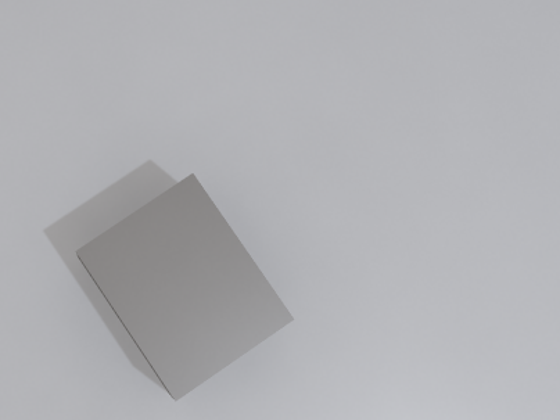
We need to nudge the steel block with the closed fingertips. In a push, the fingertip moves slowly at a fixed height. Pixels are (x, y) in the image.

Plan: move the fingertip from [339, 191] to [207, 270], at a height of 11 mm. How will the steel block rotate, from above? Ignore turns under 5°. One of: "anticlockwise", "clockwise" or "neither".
neither
